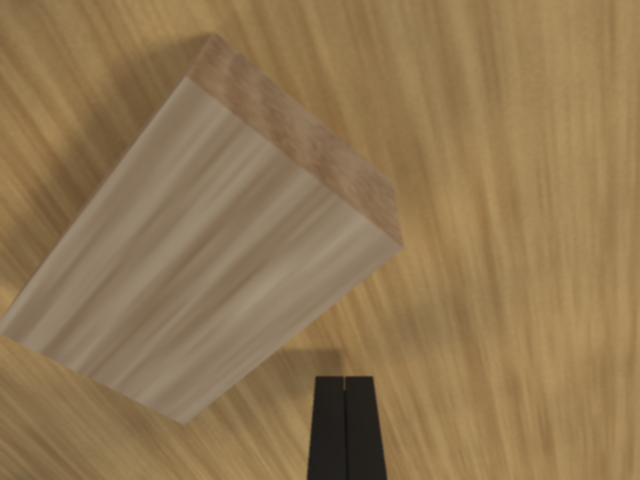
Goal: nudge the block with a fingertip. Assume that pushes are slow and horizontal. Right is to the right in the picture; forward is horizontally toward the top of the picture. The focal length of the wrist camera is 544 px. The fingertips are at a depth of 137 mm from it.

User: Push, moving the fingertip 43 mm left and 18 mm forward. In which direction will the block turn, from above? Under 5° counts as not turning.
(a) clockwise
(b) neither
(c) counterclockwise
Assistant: a

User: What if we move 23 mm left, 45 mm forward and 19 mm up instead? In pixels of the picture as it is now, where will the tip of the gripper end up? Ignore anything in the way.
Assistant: (223, 317)

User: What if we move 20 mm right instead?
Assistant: (423, 397)
